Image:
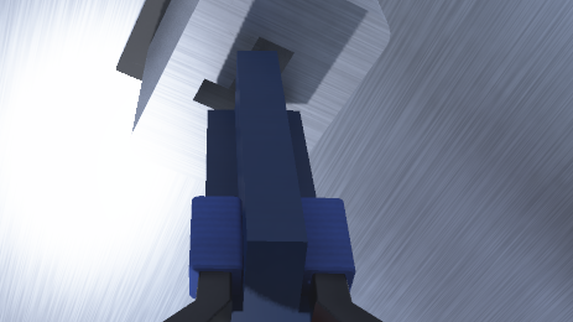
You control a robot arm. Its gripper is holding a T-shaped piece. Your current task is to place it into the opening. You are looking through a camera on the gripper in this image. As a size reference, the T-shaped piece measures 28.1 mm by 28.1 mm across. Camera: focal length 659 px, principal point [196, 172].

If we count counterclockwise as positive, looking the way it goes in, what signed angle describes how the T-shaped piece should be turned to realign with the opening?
-25°
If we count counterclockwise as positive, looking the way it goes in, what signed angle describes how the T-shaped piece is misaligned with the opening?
25°
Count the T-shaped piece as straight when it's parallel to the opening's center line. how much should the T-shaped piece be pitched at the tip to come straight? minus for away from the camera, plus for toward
+2°
